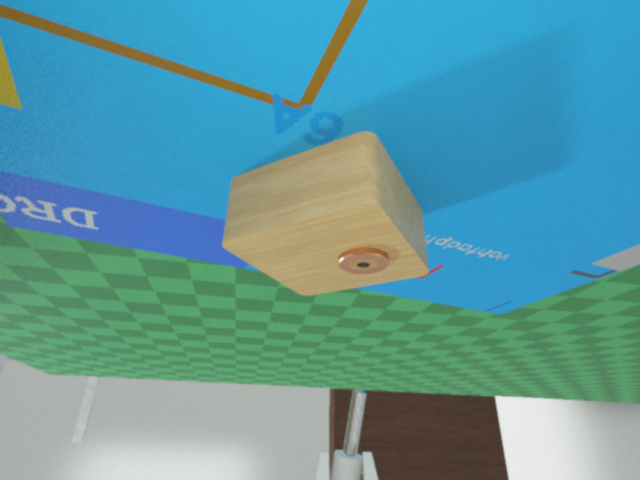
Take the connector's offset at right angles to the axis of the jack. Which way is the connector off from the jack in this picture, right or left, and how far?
Left, 2.3 mm

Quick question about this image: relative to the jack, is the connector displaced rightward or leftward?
It's displaced leftward.

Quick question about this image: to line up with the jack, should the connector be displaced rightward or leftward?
It should be displaced rightward.

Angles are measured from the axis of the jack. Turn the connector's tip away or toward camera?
away

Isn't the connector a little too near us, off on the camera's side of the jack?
Yes

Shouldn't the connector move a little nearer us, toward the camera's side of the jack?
No

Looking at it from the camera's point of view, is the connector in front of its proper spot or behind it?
front

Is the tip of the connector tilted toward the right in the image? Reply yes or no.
yes
